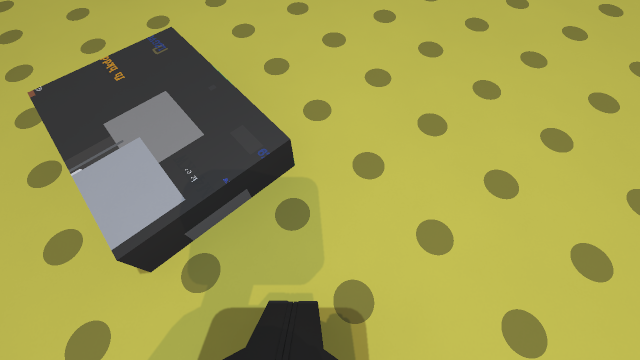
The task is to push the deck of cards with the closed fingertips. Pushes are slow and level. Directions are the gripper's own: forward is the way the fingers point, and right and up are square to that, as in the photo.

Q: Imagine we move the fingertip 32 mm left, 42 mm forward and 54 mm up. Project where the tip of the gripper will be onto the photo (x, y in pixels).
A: (231, 148)

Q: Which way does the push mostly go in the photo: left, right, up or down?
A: up

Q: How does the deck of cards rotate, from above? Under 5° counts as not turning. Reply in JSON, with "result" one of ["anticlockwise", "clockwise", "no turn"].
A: {"result": "anticlockwise"}
